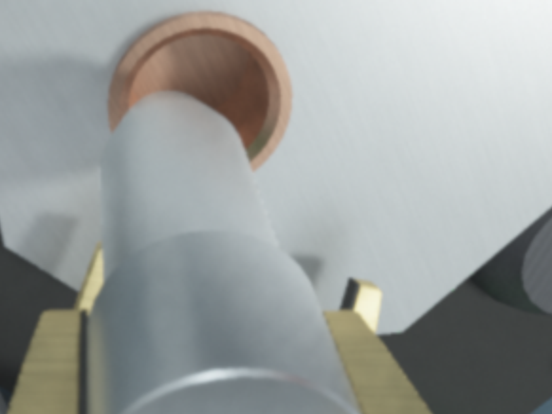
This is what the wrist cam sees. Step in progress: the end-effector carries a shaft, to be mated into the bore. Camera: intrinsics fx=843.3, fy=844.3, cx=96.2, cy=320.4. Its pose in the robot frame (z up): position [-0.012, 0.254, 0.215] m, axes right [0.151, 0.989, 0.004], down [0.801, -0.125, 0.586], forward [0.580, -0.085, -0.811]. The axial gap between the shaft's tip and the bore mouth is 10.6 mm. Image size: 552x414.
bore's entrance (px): (199, 109)
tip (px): (165, 135)
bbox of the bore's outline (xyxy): [129, 38, 271, 173]
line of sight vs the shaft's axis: 24°
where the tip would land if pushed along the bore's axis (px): (162, 114)
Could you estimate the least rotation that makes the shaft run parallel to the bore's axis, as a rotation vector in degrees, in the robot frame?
[0, 0, 0]
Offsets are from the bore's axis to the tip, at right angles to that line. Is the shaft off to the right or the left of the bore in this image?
The left
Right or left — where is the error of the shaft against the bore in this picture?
Left
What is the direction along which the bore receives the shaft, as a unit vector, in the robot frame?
[0.00, 0.00, -1.00]
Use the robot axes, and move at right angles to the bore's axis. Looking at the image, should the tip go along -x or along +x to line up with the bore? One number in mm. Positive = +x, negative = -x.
0
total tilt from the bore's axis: 0°
